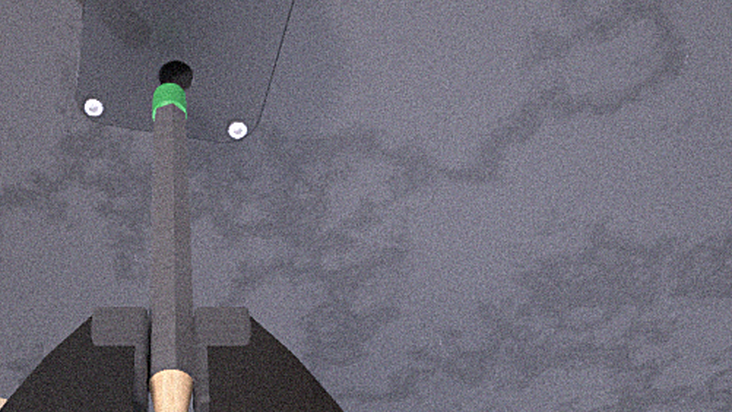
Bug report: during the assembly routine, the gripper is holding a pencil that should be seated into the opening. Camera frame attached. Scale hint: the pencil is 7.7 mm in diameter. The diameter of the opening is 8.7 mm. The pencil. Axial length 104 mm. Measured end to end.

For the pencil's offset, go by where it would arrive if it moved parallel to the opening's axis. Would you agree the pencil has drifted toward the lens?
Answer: Yes
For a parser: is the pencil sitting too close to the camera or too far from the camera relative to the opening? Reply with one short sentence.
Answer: It is too close to the camera.
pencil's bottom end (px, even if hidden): [169, 96]
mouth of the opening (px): [175, 77]
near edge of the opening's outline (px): [175, 61]
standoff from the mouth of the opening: 14 mm
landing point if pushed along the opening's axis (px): [169, 70]
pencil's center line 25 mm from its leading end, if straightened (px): [169, 152]
